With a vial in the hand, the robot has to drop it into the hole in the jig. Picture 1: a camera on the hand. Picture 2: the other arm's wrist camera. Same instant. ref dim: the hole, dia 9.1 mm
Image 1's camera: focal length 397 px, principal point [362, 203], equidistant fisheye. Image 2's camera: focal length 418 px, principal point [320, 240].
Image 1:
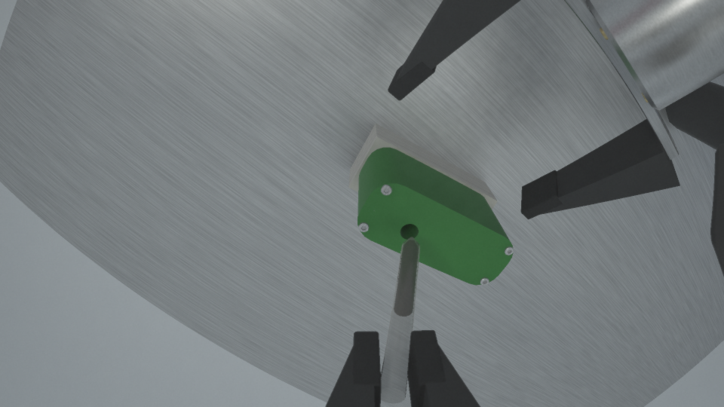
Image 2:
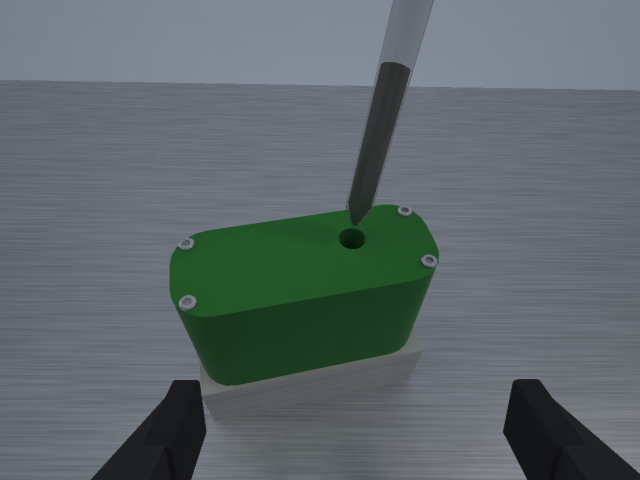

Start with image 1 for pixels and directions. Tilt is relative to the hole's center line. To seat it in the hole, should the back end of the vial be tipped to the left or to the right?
right
